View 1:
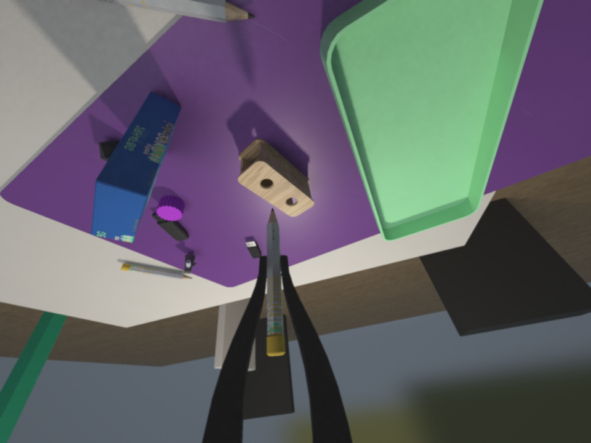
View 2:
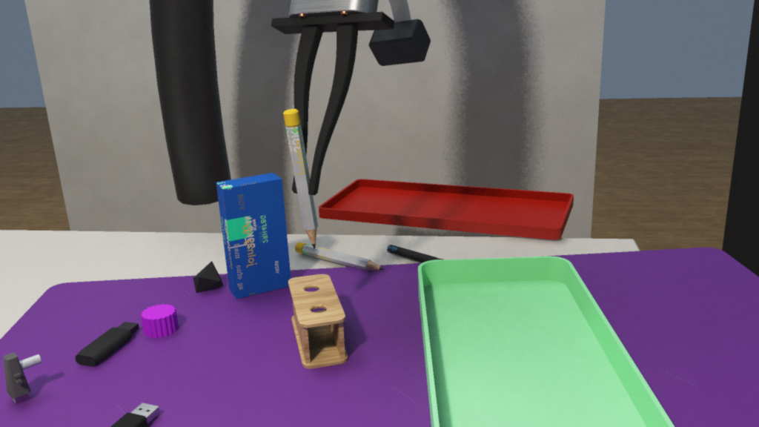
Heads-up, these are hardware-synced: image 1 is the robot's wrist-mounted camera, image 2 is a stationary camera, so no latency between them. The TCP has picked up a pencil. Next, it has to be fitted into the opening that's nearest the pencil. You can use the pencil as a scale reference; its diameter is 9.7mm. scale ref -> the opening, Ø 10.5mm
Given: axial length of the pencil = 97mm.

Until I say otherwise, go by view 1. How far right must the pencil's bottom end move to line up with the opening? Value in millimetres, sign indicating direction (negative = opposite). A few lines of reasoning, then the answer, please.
Leading end at (272, 208), opening at (266, 184)
Gap along the axis ≈ 29.5 mm
Pushed straight in, it lands at (270, 181)
Its miss has a component of 3.9 px right
Scale that way ≈ 1.19 px/mm
Offset = 3.9 / 1.19 = 3.3 mm
=> -3.3
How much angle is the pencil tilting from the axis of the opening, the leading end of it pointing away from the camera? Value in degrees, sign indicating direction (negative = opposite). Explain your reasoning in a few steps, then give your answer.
If it were straight, the pencil would be seen about 49° from end-on
It's seen about 54° from end-on
Its tail end leans 54 - 49 = 5° away from the camera, so its leading end points toward the camera
=> -5
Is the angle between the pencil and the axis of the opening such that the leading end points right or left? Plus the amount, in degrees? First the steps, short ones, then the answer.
Leading end at (272, 208)
50 mm back along its center line: (274, 271)
If it were straight, that would be at (277, 268)
The difference has a component of 3.4 px left
At about 1.59 px/mm, that's 3.4 / 1.59 = 2.1 mm
Its tail end leans asin(2.1 / 50) = 2° that way, so its leading end points right
=> right, 2°
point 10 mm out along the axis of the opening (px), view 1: (267, 192)
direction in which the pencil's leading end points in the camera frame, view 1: [-0.07, -0.84, 0.54]
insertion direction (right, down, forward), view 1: [-0.12, -0.79, 0.61]
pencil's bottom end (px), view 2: (314, 248)
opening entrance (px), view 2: (311, 288)
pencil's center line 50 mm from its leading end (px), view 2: (302, 179)
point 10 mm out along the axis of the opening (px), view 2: (310, 274)
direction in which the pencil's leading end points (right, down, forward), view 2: [0.12, 0.92, 0.38]
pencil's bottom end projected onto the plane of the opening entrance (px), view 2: (317, 287)
